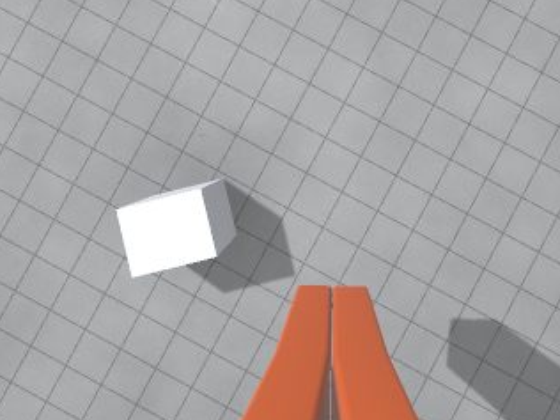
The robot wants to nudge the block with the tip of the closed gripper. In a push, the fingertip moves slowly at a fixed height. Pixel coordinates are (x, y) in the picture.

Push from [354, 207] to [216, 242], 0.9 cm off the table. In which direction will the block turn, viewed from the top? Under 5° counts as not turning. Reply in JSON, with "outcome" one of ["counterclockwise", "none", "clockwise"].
{"outcome": "clockwise"}
